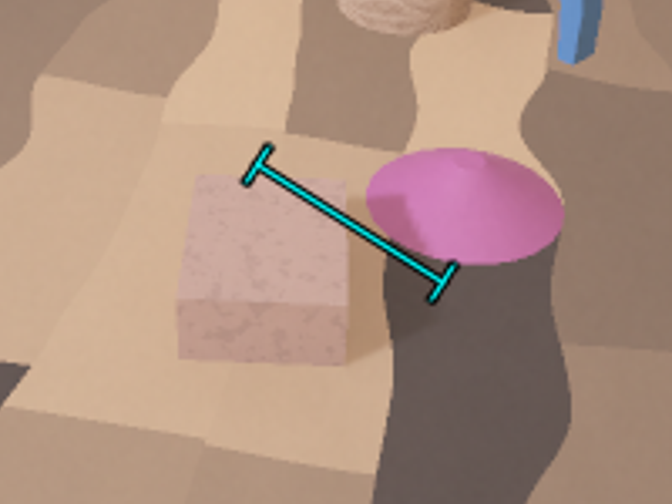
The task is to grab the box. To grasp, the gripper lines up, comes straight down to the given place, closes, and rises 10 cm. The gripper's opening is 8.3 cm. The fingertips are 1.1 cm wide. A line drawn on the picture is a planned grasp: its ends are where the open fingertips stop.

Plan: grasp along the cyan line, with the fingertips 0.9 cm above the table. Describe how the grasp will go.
It slips out as the fingers close.
